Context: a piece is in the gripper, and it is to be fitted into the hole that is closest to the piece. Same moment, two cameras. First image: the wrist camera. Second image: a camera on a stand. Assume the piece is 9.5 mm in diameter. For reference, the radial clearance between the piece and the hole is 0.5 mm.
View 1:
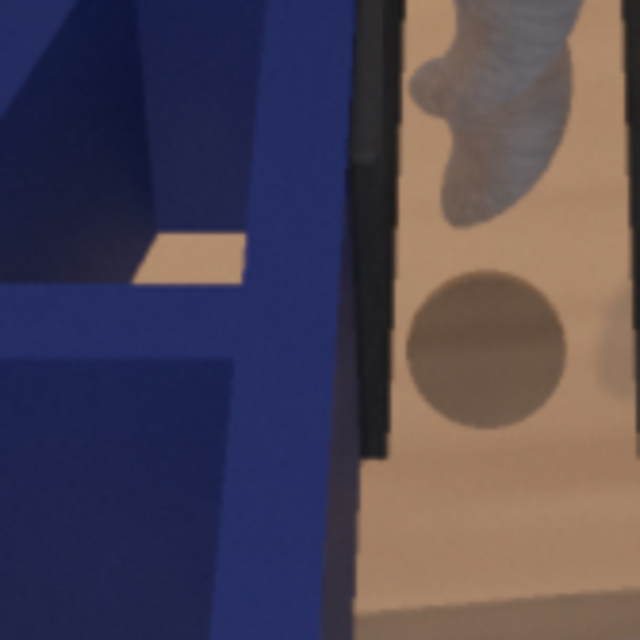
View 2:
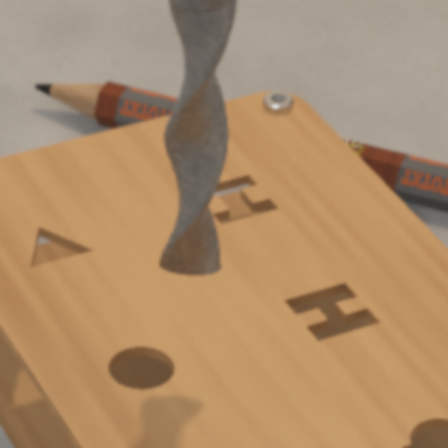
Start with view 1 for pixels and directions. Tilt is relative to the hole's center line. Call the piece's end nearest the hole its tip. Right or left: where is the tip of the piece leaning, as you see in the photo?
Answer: left
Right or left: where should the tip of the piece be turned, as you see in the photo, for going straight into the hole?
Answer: right
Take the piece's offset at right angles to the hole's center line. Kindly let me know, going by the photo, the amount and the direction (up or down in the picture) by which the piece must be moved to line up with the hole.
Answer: Down, 7.6 mm
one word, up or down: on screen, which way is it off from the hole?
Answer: up
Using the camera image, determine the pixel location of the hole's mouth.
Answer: (486, 348)
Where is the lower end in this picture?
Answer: (485, 159)
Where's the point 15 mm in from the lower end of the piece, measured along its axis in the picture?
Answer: (490, 87)
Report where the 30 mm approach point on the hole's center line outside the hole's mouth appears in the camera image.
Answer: (482, 232)
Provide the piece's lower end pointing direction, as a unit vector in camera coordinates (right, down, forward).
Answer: [-0.03, 0.39, 0.92]
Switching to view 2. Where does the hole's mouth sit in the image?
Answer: (141, 367)
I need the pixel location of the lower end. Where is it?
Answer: (189, 266)
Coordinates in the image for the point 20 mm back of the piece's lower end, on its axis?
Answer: (194, 161)
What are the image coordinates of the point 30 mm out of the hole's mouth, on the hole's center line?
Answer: (143, 214)
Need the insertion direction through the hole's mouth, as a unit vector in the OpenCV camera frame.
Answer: [-0.02, 0.76, 0.65]
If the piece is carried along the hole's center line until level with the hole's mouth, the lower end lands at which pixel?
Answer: (186, 357)
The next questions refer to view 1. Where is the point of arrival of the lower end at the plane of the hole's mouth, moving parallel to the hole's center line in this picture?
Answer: (487, 234)
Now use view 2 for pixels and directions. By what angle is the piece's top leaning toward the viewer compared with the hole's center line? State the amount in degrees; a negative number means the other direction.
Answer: 1.4
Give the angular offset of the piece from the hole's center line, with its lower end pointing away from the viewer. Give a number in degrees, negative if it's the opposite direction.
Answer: 1.4
